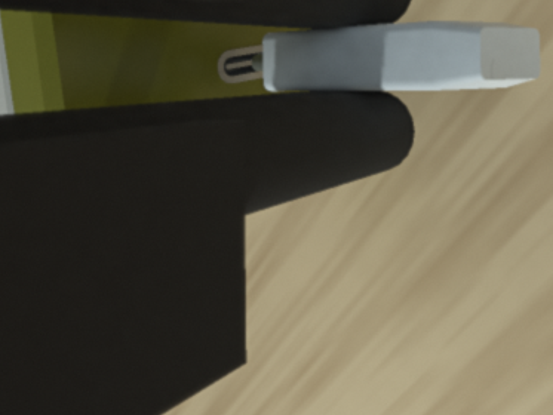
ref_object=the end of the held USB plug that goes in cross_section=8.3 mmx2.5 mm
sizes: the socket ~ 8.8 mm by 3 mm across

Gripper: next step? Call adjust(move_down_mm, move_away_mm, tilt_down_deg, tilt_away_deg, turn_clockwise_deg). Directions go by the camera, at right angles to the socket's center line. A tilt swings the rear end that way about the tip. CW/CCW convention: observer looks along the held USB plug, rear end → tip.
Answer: adjust(0.2, 0.1, 1, 0, -8)
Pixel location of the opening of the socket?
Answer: (246, 64)
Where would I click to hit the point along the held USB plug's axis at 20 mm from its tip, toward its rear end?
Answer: (362, 59)
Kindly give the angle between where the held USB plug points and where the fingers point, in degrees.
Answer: 64
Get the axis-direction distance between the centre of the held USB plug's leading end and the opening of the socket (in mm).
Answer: 6.8
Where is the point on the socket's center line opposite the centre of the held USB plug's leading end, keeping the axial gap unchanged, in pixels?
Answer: (273, 64)
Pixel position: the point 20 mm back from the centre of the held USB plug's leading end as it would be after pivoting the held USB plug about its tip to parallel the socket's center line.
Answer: (362, 62)
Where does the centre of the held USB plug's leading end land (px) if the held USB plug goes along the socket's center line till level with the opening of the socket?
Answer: (246, 62)
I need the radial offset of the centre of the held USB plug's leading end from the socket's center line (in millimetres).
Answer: 0.2
